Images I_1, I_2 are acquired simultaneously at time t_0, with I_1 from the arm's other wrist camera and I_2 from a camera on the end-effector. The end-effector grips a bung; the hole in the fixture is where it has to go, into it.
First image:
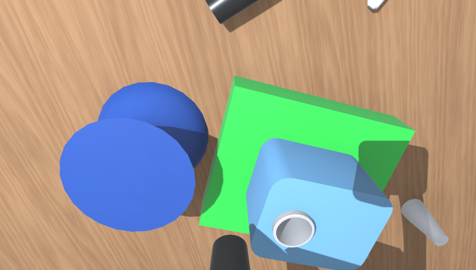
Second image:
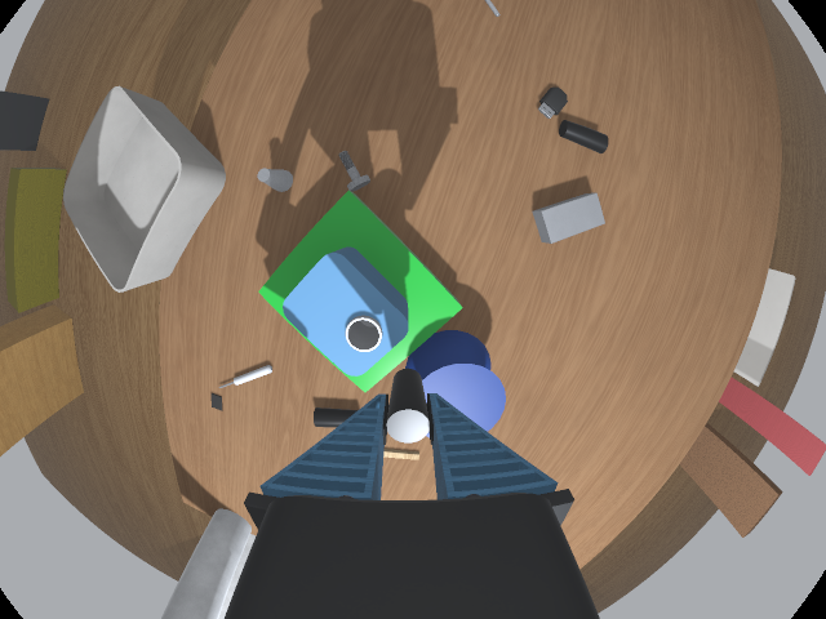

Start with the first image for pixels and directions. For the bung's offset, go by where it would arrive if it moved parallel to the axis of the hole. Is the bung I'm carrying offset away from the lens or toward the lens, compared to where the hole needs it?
It's offset toward the lens.

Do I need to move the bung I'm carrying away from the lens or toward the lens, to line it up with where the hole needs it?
I need to move it away from the lens.

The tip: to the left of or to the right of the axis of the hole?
left

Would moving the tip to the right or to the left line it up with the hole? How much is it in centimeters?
right, 3.43 cm
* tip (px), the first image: (229, 248)
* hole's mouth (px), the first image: (294, 231)
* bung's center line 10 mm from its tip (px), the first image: (230, 264)
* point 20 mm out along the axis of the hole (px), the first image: (302, 260)
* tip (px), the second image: (407, 381)
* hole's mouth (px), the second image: (363, 335)
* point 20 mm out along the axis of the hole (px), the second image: (358, 347)
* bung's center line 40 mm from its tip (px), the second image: (408, 420)
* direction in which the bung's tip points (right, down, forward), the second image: [-0.01, -0.28, 0.96]
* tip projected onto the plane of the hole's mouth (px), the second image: (407, 369)
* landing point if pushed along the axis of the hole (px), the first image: (229, 225)
